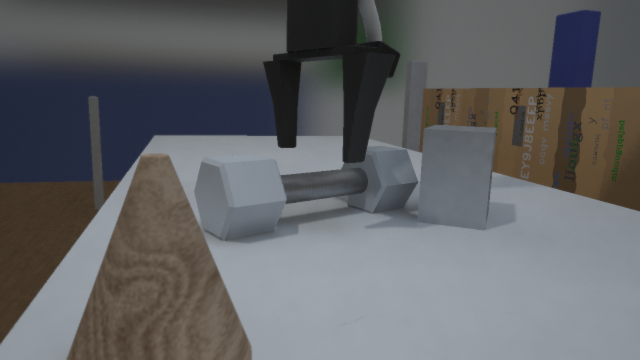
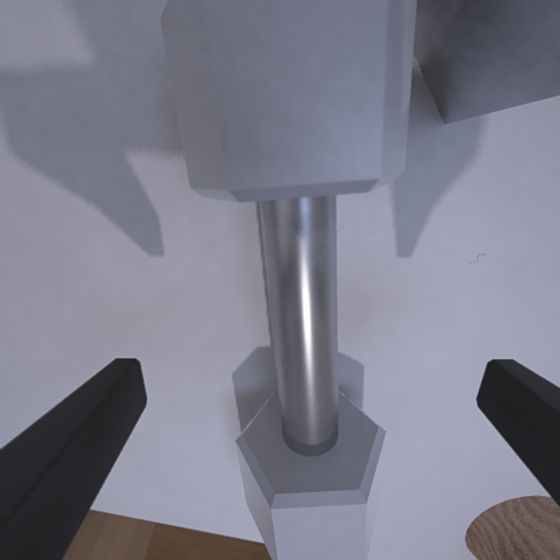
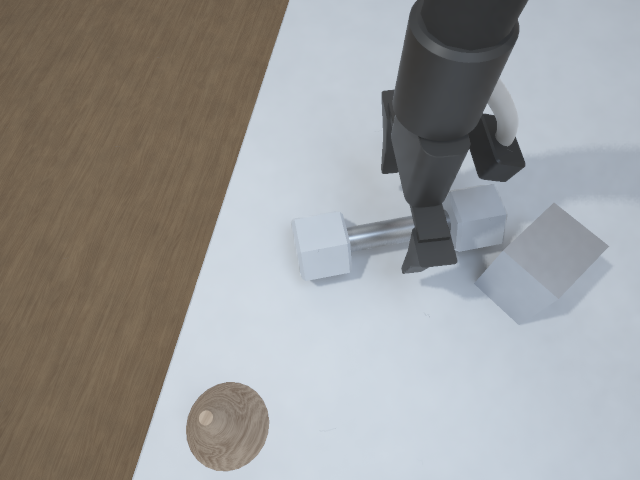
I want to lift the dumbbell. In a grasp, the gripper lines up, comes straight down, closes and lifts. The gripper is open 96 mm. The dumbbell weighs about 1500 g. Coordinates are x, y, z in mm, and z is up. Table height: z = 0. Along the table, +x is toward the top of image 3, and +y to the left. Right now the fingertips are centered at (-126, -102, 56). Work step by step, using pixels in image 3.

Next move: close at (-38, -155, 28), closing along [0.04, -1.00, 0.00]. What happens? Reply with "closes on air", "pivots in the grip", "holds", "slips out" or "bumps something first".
Open fingertips: (395, 156) and (487, 153)
Their height above the table: 28 mm
Way in: clear.
Between the pads: nothing. They close 31 mm to the side of it.
Answer: closes on air
